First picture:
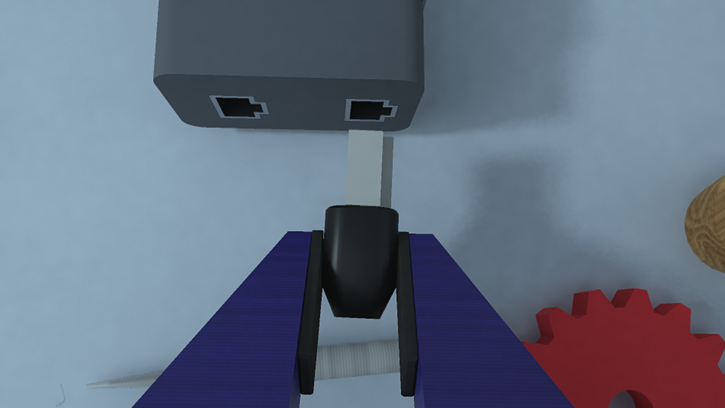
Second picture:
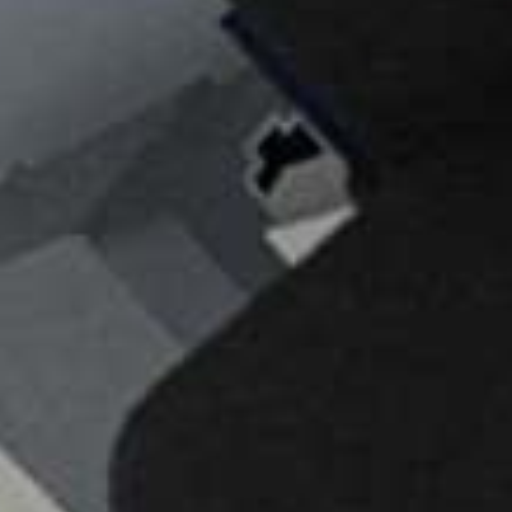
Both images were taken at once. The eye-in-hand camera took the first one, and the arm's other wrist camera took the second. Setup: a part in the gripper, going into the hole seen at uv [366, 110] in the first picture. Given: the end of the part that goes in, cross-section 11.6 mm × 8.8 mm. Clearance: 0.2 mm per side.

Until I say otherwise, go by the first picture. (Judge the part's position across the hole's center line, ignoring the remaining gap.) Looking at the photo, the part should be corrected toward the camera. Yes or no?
No
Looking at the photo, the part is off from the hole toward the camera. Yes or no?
Yes
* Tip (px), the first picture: (365, 138)
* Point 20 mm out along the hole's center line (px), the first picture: (365, 198)
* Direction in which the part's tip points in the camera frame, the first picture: [0.05, -0.98, 0.18]
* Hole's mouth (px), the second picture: (293, 170)
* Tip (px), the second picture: (304, 218)
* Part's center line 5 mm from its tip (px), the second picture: (334, 209)
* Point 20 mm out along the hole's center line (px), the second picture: (404, 123)
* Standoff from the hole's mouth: 10.2 mm
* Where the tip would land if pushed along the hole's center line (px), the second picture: (249, 239)
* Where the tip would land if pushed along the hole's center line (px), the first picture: (366, 90)
